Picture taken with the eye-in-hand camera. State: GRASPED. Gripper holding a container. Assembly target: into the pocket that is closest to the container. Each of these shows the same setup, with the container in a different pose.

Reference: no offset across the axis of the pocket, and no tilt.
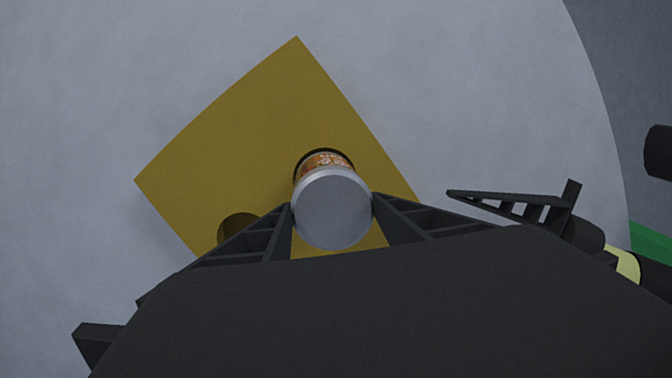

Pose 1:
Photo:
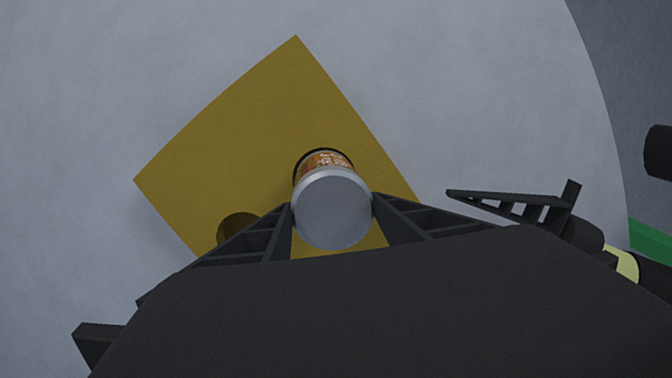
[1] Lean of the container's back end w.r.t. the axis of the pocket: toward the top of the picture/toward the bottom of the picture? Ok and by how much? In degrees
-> 0.0°
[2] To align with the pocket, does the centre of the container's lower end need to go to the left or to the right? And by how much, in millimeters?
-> 0 mm
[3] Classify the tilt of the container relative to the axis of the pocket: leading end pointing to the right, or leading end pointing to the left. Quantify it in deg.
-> 0.2° right
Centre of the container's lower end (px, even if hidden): x=325, y=179
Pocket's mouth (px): x=324, y=179
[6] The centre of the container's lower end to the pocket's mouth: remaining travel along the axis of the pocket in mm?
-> Hard to tell when looking along the axis: roughly 0 to 12 mm. A look from the side would settle it.

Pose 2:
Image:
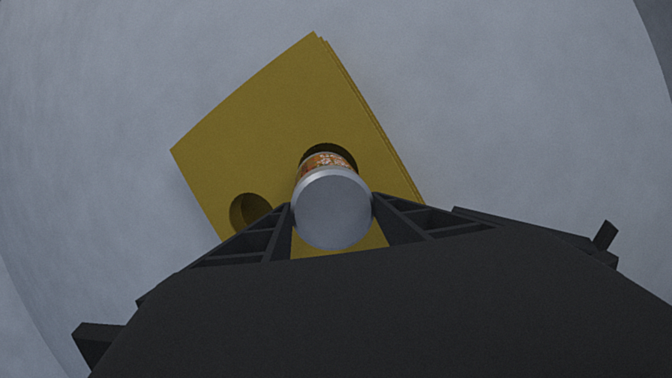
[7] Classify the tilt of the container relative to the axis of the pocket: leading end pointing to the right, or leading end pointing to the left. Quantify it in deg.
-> 19.1° left
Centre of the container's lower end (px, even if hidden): x=325, y=180
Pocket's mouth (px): x=327, y=174
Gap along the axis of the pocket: 6 mm

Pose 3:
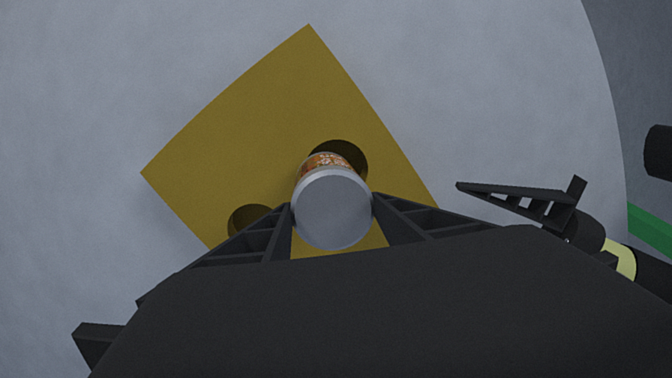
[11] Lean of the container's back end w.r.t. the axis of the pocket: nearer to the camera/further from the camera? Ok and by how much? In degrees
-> 6.1° nearer
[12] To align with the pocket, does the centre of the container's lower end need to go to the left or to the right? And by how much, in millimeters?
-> 9 mm right
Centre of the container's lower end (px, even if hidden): x=325, y=180
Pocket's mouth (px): x=336, y=171
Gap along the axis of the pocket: 3 mm
